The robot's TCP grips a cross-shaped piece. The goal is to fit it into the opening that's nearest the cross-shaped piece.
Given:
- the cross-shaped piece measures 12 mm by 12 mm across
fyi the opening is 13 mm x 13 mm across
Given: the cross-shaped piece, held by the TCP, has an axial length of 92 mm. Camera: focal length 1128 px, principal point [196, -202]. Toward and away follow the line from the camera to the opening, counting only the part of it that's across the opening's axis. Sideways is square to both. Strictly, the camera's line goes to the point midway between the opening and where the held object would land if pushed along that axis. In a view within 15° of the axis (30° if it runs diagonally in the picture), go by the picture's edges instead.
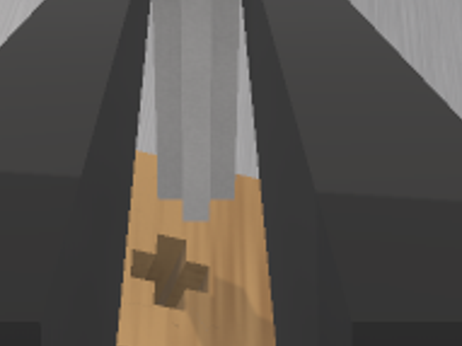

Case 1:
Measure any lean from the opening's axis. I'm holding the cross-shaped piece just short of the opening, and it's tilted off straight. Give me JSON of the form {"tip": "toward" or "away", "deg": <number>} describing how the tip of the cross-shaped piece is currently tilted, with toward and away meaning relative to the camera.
{"tip": "away", "deg": 8}
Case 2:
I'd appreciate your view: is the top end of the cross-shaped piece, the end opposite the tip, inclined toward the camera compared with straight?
Yes
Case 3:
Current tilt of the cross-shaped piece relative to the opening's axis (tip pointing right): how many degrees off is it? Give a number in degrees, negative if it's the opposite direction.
16
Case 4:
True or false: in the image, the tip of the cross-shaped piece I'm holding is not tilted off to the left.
True
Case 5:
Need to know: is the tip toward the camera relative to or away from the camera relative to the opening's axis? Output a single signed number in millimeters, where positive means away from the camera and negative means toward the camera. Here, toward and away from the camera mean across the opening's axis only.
6
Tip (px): [196, 191]
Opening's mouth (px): [170, 271]
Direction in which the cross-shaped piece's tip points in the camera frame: [0.00, 0.85, 0.53]
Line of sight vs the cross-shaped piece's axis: 38°
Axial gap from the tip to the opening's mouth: 12 mm
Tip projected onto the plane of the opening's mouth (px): [173, 240]
